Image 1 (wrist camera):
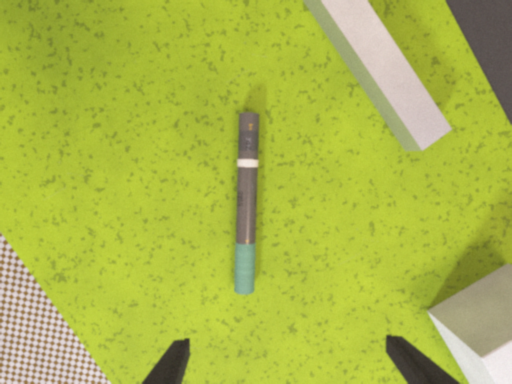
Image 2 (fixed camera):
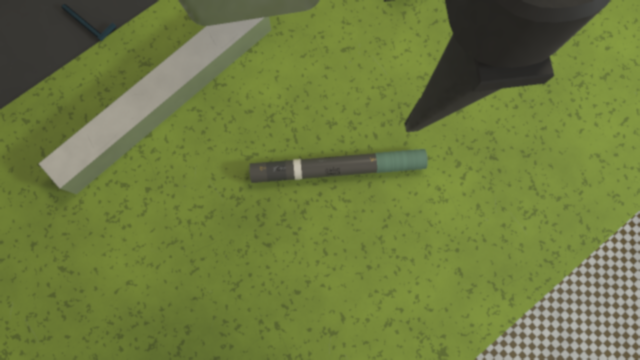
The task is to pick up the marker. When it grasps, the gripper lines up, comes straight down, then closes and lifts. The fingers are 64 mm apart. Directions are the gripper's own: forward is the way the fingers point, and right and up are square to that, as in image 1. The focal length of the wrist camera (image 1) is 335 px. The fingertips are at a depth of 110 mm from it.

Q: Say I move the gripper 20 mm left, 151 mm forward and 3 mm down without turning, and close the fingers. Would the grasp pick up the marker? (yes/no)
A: no

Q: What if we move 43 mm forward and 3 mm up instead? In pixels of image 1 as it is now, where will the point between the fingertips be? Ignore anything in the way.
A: (277, 285)

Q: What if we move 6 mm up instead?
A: (288, 328)

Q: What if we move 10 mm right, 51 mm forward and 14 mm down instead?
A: (296, 313)
